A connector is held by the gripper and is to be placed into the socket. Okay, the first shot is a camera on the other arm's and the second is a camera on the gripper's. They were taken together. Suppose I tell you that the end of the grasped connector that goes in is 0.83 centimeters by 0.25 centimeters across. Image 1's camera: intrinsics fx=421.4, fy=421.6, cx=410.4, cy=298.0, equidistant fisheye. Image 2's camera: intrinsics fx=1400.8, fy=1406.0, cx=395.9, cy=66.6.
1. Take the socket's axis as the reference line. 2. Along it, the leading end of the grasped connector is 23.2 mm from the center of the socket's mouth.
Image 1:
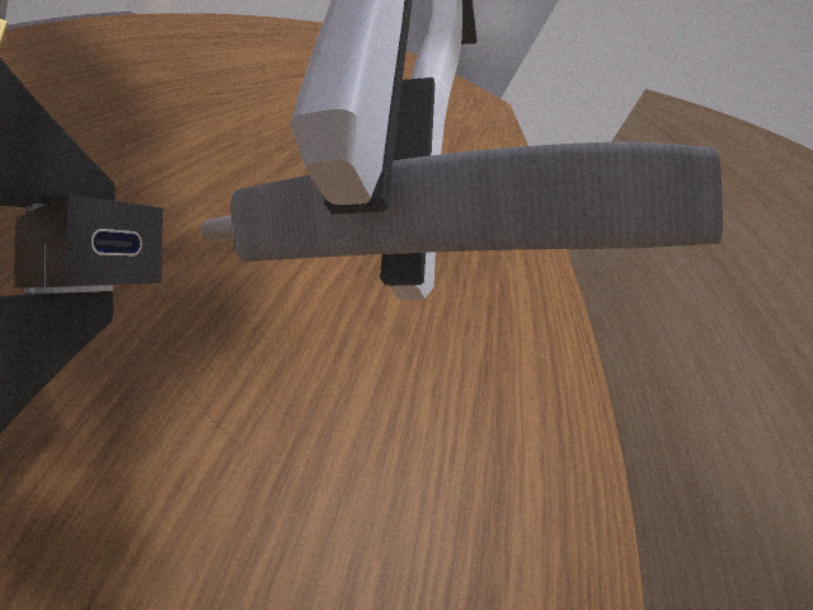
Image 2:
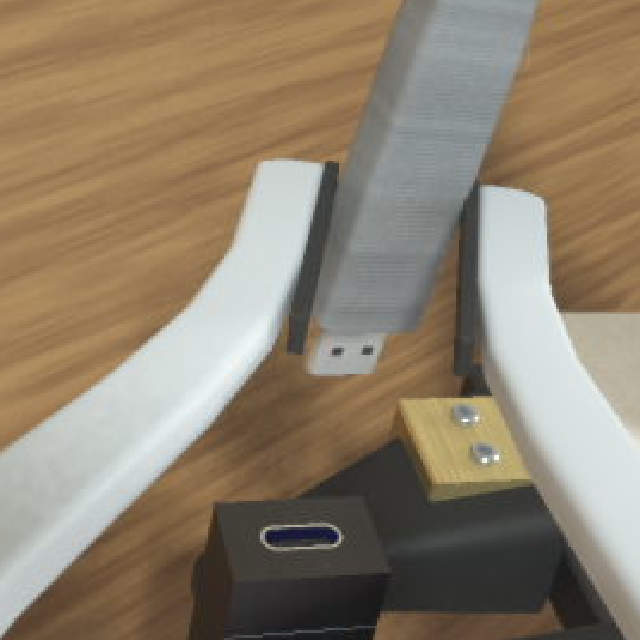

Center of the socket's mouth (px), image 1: [117, 242]
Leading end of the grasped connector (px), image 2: [338, 369]
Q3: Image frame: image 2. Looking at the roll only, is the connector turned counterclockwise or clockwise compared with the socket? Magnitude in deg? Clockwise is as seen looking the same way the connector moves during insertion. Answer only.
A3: Counterclockwise, 10 degrees
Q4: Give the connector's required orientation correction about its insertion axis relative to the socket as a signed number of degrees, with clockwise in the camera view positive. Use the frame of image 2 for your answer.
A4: 10°
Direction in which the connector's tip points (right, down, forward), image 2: [-0.31, 0.88, 0.35]
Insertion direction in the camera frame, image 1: [-0.95, -0.01, 0.30]
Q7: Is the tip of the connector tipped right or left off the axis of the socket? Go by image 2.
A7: Left
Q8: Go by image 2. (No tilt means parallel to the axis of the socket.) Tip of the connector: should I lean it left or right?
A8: Right.
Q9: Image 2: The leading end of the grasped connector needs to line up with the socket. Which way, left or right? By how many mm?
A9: Right, 0.2 mm
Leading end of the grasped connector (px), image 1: [228, 228]
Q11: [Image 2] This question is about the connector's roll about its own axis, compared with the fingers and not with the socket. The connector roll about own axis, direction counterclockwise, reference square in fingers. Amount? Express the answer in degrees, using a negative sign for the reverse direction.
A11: 31
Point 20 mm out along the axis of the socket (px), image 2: [334, 394]
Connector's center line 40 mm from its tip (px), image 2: [460, 33]
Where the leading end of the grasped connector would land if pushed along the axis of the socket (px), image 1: [118, 243]
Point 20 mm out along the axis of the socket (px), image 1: [207, 229]
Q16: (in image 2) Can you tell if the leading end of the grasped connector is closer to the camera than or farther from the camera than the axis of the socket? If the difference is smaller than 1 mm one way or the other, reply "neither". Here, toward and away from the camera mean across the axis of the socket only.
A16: neither
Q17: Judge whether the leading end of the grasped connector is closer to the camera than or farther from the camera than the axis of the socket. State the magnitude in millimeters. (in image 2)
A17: Farther, 0.1 mm
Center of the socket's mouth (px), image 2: [301, 537]
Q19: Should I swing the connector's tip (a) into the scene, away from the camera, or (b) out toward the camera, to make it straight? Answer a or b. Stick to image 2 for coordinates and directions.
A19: a
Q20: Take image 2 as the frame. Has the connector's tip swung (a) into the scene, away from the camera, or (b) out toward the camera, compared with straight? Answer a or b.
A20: b
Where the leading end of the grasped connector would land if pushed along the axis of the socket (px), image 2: [299, 536]
